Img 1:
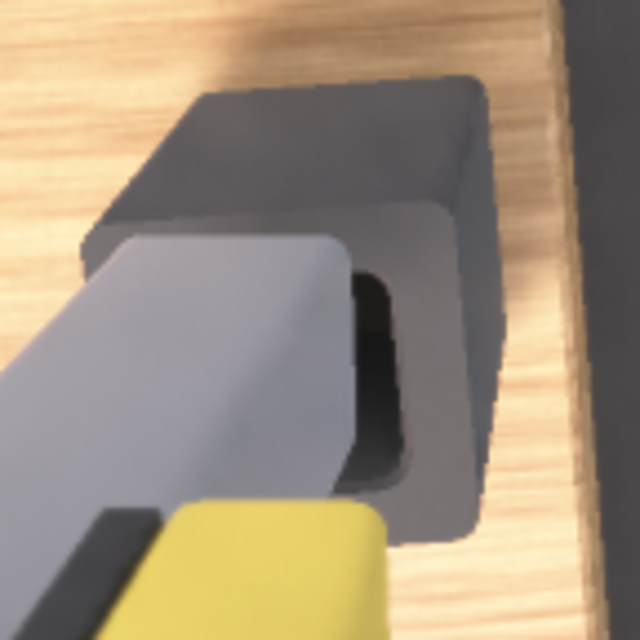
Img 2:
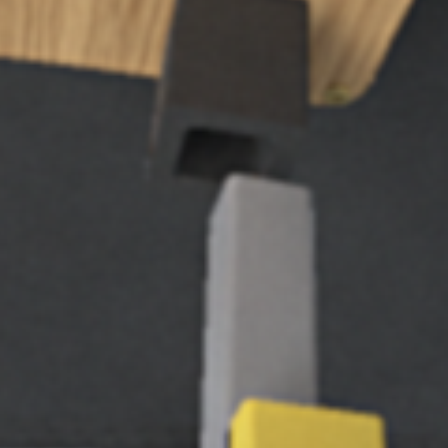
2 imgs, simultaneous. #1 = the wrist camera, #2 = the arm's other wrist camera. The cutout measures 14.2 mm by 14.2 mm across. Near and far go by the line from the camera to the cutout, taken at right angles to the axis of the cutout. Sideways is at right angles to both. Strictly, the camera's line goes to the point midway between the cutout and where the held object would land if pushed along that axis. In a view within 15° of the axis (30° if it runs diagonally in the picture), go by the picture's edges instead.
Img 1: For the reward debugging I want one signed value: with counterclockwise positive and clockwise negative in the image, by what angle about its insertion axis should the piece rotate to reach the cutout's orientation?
3.3°
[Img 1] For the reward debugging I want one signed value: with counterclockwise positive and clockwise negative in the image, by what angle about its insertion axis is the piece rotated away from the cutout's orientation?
-3.3°
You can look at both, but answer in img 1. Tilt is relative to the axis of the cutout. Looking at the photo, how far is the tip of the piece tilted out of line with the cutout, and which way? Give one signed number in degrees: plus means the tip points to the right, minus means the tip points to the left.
3.5°
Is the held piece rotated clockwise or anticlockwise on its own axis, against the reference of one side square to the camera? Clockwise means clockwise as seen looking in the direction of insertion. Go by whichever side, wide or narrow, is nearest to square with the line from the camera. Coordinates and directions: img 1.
anticlockwise
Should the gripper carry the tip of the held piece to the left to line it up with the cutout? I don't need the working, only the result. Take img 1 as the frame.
no
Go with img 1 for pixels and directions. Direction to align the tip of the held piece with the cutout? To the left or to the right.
right
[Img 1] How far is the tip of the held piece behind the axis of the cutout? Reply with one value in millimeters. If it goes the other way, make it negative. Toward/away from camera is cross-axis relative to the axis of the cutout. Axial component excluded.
-5.4
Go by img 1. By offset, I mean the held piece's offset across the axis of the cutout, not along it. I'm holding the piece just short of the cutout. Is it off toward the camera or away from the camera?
It's off toward the camera.
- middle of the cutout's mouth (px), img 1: x=283, y=386
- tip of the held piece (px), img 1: x=237, y=345
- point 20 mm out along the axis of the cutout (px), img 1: x=218, y=543
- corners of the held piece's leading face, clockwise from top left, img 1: x=115, y=233, x=351, y=233, x=358, y=454, x=126, y=454
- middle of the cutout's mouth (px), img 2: x=223, y=160
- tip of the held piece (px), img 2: x=260, y=206
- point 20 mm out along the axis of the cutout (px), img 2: x=215, y=263
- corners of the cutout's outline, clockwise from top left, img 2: x=187, y=126, x=276, y=141, x=256, y=191, x=173, y=178
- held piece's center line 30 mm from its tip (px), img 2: x=259, y=372
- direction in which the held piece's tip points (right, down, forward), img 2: [0.01, -0.92, 0.39]
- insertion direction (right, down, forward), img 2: [0.04, -0.94, 0.34]
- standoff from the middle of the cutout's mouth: 8.5 mm
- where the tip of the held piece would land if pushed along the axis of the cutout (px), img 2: x=262, y=164
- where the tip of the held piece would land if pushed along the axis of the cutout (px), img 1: x=264, y=291
